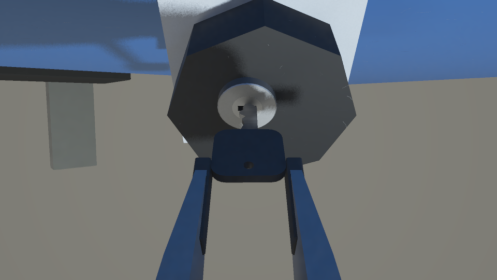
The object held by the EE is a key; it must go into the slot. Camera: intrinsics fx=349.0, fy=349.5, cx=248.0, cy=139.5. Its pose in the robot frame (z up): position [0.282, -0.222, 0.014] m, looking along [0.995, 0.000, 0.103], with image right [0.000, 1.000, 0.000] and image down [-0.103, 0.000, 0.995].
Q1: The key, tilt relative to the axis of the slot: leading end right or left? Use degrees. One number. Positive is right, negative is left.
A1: 0

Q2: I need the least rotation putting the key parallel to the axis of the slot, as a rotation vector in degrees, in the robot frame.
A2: [0, 6, 0]

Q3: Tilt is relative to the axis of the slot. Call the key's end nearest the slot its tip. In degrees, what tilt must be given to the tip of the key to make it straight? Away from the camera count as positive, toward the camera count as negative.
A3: -6°

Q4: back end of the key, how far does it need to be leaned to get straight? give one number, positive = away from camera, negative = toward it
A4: +6°

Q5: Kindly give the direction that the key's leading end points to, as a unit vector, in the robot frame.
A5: [0.85, -0.01, -0.53]

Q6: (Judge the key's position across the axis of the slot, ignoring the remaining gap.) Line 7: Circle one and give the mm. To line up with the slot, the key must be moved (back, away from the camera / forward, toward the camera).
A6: Back, away from the camera, 1.7 mm

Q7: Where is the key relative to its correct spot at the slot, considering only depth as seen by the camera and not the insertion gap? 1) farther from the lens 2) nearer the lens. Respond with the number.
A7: 2

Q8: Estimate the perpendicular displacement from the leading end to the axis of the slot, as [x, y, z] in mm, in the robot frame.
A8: [1.1, -0.4, 1.3]

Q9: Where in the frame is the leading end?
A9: [247, 105]

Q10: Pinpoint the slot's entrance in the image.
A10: [247, 108]

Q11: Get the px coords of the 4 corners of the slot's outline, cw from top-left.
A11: [237, 105], [256, 105], [256, 110], [237, 110]

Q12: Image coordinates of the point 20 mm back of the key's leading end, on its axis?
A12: [248, 131]

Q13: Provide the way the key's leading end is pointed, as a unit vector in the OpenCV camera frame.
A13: [-0.01, -0.62, 0.79]

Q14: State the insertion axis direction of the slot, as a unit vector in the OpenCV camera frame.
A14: [0.00, -0.70, 0.71]

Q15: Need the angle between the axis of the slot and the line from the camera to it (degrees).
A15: 39°

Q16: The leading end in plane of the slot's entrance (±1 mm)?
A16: yes

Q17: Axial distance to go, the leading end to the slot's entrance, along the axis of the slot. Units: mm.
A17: 0.3 mm

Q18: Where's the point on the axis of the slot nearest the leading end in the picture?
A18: [247, 108]

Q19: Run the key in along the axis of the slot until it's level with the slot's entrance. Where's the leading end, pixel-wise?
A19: [247, 105]
